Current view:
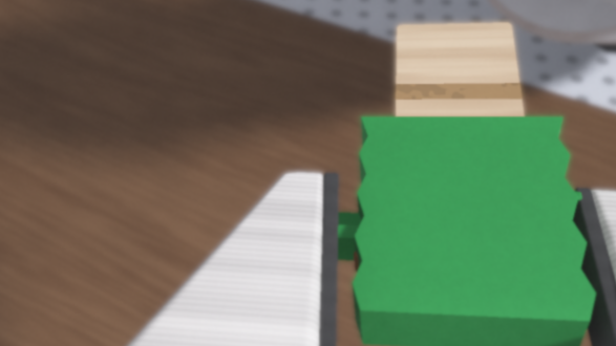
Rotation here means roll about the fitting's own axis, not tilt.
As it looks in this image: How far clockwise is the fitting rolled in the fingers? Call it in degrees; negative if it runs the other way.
-8
